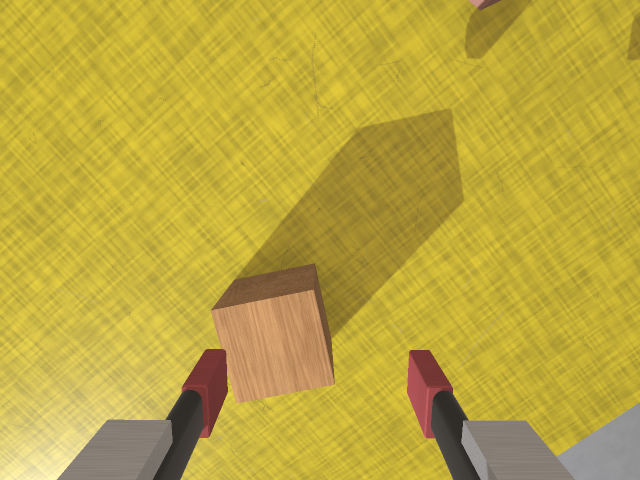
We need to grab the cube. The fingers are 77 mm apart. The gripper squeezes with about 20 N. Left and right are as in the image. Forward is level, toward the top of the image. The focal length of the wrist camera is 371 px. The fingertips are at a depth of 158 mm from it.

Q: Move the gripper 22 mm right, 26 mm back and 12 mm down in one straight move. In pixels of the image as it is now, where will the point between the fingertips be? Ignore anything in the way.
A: (364, 409)

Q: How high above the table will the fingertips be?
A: 75 mm

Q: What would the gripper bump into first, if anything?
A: Nothing

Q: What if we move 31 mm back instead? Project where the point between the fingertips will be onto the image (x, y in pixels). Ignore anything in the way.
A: (317, 436)

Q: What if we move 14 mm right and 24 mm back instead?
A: (350, 422)

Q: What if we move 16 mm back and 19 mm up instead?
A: (317, 437)

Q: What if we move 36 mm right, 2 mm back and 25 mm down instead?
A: (389, 349)

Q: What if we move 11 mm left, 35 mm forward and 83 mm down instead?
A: (299, 250)

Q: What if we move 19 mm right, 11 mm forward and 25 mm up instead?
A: (369, 380)

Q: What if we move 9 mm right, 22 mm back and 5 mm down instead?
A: (336, 410)

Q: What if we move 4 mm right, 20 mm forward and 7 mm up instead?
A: (328, 333)
